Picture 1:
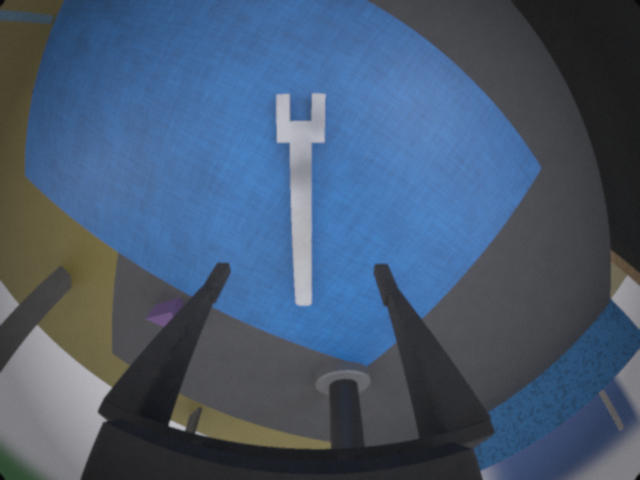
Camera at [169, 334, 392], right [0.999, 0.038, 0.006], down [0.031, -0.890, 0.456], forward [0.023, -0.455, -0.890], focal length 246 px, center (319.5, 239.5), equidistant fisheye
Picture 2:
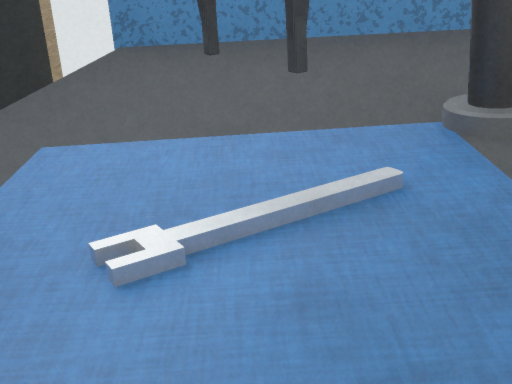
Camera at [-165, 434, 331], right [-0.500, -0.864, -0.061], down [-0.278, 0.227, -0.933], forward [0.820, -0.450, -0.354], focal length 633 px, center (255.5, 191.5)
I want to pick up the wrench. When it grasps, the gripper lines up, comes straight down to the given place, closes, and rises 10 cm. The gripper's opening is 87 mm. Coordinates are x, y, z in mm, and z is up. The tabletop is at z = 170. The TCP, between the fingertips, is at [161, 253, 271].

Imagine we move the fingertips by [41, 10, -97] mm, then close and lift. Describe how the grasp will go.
A finger hits the wrench on the way in.

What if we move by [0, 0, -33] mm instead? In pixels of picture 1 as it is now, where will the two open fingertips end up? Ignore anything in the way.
[244, 242] and [364, 242]

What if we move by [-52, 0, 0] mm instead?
[162, 262] and [286, 266]
